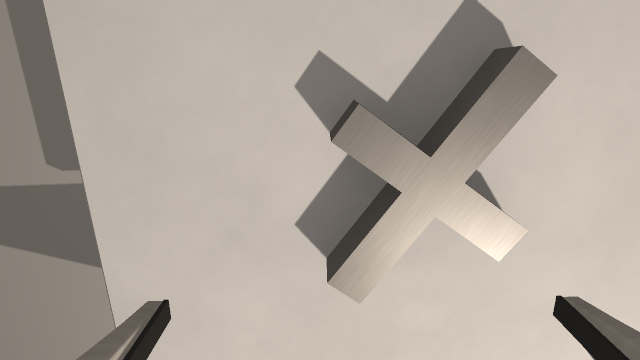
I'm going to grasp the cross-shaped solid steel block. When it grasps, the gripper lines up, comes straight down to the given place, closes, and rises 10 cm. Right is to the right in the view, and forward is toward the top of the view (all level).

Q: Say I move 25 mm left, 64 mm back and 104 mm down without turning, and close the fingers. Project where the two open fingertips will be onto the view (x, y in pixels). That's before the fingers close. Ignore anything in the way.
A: [208, 294] and [380, 292]

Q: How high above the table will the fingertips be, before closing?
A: 17 mm

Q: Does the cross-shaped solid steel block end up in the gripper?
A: No
